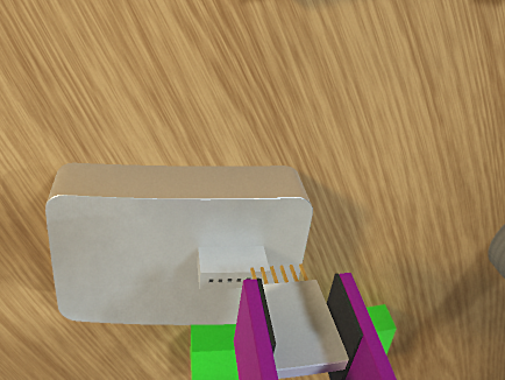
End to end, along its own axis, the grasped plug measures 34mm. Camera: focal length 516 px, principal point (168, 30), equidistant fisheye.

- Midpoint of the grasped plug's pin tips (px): (276, 266)
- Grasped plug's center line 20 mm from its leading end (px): (295, 323)
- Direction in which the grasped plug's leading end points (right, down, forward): [-0.05, -0.27, 0.96]
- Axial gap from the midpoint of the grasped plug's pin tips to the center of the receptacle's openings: 7 mm
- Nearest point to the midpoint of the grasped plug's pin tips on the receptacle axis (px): (237, 297)
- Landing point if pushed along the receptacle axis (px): (271, 250)
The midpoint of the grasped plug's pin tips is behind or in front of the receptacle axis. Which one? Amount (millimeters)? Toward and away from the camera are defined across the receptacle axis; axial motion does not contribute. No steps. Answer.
8 mm in front
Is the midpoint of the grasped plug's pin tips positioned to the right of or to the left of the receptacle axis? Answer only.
Right
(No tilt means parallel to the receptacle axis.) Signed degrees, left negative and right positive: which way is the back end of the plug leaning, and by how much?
+2.1°
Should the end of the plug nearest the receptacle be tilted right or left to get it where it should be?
right
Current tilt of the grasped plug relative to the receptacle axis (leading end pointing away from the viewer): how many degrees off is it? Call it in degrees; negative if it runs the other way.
0.0
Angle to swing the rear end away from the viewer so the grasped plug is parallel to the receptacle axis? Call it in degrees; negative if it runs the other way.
0.0
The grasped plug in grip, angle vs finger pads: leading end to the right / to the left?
Left
